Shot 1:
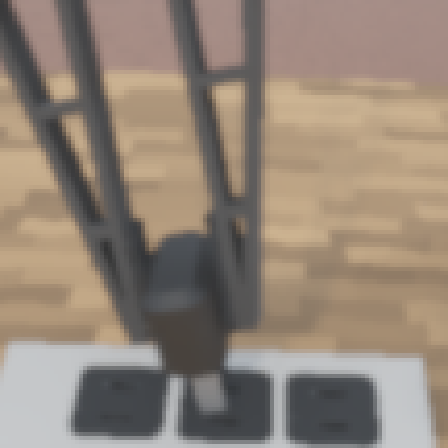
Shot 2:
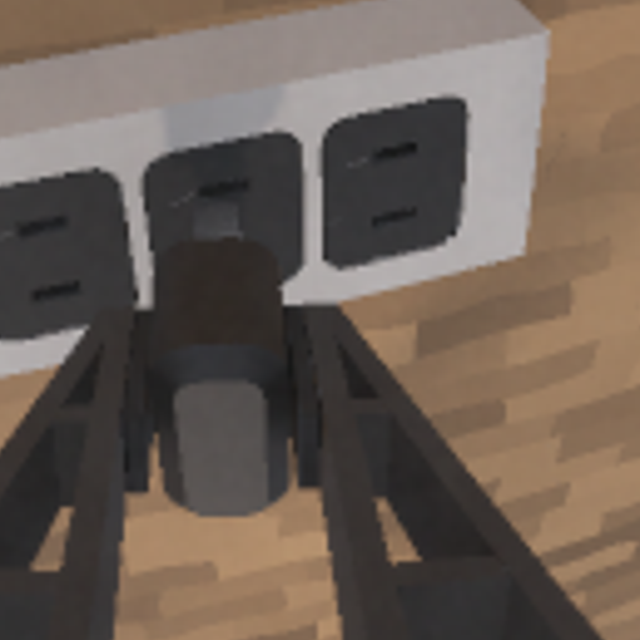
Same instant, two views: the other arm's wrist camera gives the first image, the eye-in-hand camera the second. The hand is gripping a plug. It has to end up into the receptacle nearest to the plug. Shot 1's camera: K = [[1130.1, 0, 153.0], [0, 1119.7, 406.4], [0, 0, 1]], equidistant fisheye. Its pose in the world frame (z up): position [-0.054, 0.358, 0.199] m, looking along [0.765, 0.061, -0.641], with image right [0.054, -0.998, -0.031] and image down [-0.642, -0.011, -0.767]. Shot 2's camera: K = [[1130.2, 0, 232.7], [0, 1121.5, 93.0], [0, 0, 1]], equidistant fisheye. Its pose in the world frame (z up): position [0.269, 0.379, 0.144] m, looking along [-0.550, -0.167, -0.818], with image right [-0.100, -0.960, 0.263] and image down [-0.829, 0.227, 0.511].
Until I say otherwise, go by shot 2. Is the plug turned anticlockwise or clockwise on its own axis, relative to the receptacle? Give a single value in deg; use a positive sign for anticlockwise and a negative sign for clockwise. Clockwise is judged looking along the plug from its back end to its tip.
-1
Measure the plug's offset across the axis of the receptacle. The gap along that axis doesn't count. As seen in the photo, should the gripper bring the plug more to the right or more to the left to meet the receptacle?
It should bring it more to the right.
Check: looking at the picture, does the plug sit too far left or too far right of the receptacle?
Too far left
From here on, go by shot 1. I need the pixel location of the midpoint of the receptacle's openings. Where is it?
[226, 404]
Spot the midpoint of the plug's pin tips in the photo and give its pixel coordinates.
[217, 394]
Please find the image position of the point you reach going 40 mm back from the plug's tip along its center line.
[175, 261]
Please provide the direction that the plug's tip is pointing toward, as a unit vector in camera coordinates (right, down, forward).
[0.27, 0.76, 0.60]
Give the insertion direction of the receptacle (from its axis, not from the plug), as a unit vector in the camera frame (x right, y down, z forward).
[0.03, 0.77, 0.64]
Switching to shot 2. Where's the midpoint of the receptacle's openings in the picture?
[227, 223]
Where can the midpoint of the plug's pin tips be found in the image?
[218, 239]
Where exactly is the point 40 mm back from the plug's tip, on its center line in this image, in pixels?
[223, 453]
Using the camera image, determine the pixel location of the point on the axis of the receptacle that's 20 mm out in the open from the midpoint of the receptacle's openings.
[266, 312]
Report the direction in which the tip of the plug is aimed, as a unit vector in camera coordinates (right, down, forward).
[-0.03, -0.54, 0.84]
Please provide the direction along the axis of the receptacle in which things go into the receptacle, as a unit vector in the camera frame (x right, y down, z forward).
[-0.26, -0.51, 0.82]
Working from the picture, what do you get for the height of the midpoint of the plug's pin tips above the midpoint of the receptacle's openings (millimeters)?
3.1 mm
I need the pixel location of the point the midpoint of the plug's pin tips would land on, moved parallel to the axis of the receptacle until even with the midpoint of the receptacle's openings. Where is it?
[212, 226]
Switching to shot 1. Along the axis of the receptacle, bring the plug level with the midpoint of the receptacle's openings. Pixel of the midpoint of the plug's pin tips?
[217, 404]
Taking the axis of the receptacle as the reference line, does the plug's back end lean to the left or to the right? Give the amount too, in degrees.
left, 14°
